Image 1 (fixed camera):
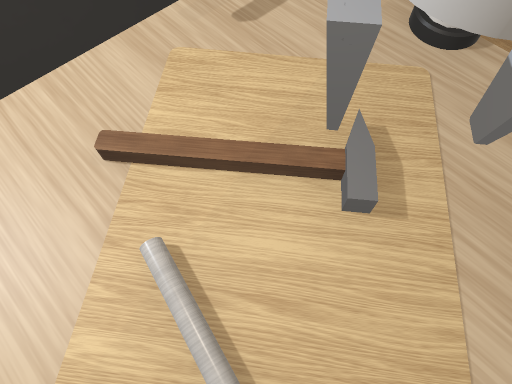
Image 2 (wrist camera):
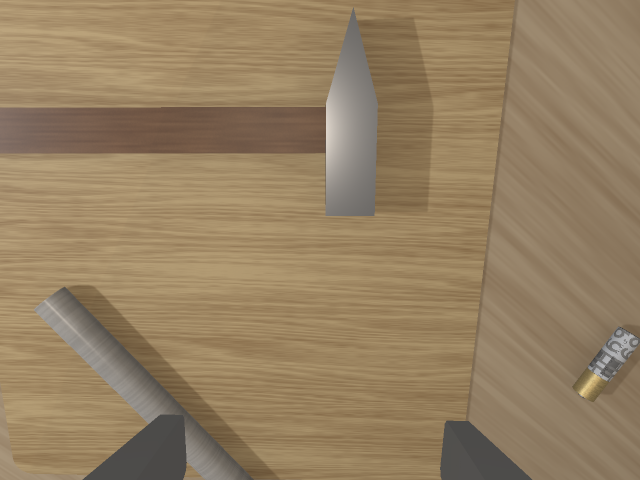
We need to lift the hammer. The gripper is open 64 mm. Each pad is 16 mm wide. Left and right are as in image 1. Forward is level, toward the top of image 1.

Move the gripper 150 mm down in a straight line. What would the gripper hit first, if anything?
Nothing
